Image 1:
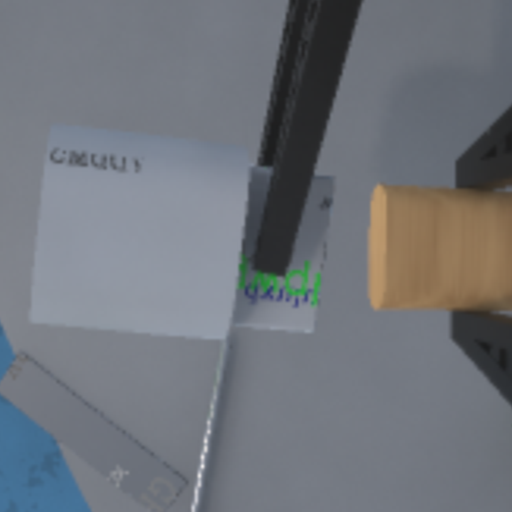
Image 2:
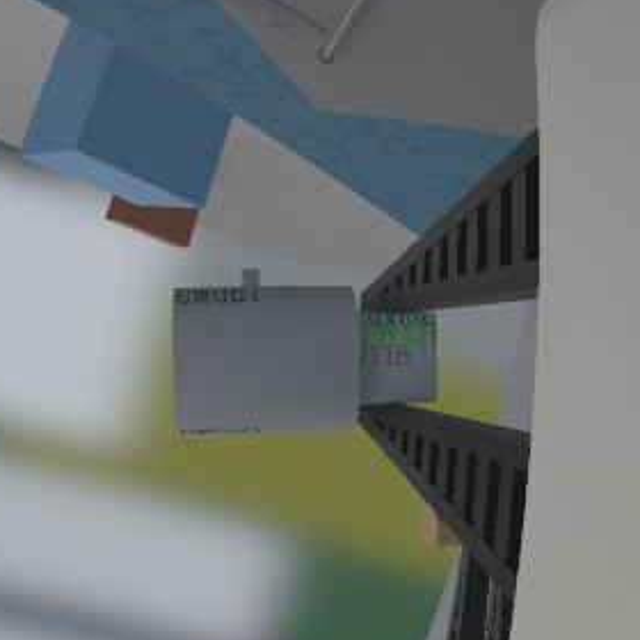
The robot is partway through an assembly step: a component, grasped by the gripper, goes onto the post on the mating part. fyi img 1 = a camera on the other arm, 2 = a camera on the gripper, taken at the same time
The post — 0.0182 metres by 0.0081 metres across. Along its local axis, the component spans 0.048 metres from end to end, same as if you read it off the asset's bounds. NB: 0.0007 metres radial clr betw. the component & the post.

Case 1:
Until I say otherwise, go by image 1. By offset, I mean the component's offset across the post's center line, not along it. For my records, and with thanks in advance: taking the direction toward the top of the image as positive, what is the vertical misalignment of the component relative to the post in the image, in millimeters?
-0.8 mm
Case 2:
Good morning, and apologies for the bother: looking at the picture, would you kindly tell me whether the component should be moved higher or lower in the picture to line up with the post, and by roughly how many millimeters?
Higher, by 0.8 mm
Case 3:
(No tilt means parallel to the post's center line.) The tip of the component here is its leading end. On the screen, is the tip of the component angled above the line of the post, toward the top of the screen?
No
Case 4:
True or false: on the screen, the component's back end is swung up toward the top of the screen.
True
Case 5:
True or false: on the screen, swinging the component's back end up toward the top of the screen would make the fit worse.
True
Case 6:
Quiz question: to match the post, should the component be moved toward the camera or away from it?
Toward it
